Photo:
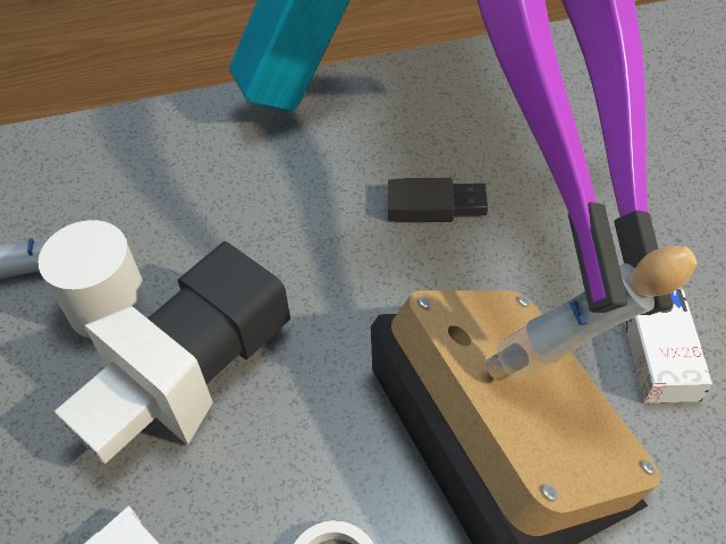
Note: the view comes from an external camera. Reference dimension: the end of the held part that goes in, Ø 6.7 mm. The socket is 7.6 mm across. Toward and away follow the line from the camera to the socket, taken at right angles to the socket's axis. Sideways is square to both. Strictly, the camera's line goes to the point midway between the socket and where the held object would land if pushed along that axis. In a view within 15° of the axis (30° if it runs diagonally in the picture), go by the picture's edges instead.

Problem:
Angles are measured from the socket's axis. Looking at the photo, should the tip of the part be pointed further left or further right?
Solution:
It should be pointed further right.
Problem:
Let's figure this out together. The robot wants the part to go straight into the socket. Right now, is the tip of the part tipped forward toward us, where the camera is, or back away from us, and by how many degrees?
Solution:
Back away from us, 2 degrees.
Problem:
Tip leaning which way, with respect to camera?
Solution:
Away from the camera.
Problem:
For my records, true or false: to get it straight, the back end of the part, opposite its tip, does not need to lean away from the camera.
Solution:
False
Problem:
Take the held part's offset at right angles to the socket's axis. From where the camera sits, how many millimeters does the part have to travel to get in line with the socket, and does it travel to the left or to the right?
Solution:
13.0 mm, to the left
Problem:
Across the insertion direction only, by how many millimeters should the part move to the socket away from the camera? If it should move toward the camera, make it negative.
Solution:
+8.4 mm
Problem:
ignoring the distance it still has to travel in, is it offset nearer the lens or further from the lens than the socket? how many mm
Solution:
nearer the lens, 8.4 mm
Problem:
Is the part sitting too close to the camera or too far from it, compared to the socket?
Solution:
Too close
